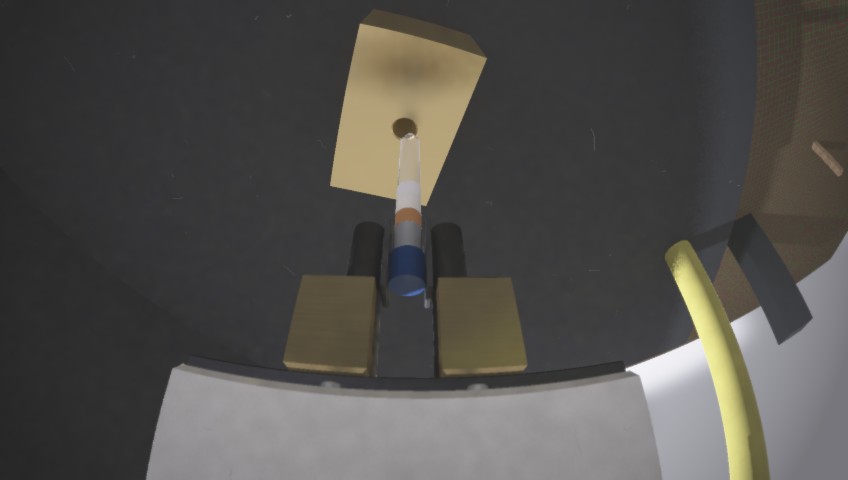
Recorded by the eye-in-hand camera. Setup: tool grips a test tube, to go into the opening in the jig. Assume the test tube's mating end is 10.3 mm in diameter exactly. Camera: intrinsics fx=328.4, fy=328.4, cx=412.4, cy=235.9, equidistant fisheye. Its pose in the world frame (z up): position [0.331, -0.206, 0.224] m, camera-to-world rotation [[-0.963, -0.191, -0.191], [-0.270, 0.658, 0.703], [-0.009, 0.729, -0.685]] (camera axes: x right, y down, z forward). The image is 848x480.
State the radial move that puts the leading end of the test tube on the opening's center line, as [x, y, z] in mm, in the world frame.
[3.7, -0.6, 0.0]
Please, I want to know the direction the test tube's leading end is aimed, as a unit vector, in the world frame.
[0.00, 0.00, -1.00]
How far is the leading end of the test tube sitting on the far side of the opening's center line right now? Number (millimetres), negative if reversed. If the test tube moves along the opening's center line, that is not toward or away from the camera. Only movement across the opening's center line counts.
1
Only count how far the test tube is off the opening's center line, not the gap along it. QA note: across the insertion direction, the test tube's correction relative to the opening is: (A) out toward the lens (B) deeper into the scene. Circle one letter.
A
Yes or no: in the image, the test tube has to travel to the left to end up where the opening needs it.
Yes
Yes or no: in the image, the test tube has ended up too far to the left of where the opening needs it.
No
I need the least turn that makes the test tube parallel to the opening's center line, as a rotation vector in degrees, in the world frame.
[0, 0, 0]
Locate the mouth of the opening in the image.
x=404, y=129
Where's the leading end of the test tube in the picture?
x=410, y=134
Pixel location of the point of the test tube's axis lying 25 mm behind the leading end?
x=409, y=159
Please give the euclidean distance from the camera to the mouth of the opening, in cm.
18.7 cm
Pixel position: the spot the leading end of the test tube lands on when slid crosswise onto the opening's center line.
x=404, y=132
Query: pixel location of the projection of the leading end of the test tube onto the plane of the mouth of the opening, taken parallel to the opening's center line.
x=410, y=131
